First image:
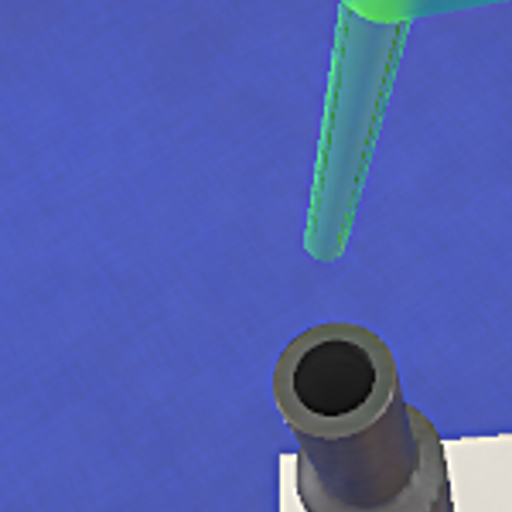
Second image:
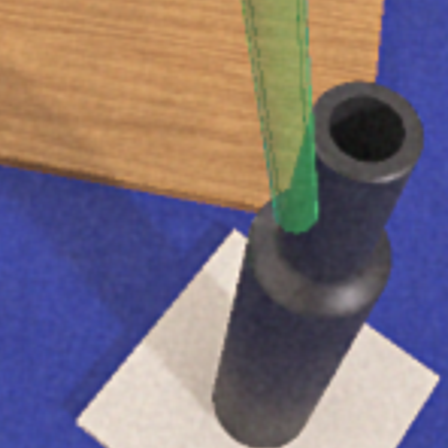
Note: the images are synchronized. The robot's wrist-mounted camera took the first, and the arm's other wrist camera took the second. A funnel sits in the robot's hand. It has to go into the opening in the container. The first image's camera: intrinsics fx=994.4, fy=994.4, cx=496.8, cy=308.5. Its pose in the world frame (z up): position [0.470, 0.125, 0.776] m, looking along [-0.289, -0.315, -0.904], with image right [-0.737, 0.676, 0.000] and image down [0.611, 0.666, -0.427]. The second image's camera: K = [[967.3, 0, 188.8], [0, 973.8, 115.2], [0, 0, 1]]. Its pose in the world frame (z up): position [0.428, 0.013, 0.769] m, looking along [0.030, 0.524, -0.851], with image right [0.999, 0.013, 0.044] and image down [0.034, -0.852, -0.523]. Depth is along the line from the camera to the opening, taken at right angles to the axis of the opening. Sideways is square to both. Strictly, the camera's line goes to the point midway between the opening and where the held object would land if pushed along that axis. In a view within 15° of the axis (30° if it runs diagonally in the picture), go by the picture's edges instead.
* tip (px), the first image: (325, 243)
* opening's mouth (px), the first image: (334, 377)
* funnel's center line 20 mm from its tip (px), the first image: (343, 158)
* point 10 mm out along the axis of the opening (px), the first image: (321, 345)
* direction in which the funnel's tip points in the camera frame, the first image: [-0.25, 0.41, 0.87]
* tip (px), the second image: (296, 214)
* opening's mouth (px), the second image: (366, 128)
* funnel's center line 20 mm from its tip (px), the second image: (284, 102)
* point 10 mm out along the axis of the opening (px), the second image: (383, 86)
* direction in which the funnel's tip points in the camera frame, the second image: [0.14, 0.66, 0.74]
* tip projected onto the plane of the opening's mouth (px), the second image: (292, 224)
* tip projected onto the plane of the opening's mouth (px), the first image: (328, 253)
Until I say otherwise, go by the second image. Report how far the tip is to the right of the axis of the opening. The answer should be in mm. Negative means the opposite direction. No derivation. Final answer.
-4.7
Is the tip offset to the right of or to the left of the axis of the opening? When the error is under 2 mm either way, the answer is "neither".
left
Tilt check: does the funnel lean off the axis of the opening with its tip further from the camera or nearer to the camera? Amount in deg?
5.6° nearer
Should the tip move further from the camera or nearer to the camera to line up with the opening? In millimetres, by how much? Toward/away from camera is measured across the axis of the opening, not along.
16.8 mm further
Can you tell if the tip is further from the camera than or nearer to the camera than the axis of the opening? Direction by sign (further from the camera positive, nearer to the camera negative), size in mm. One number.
-16.8
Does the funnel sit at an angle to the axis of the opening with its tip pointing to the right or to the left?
right
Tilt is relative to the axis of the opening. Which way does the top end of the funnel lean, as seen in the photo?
Left
